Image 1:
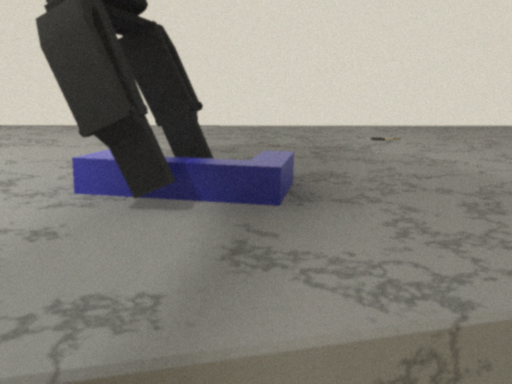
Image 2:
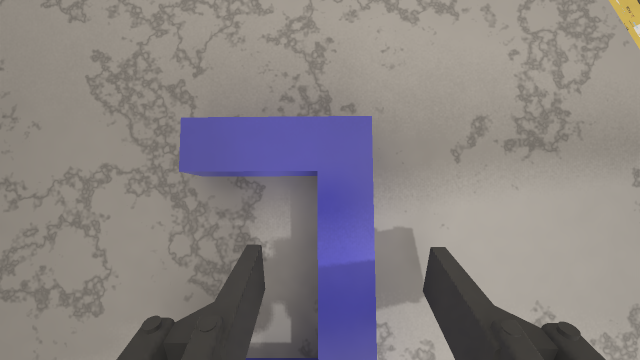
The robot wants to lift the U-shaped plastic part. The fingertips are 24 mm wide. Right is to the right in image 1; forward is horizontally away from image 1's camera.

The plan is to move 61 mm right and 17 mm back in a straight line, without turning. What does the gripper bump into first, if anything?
The U-shaped plastic part
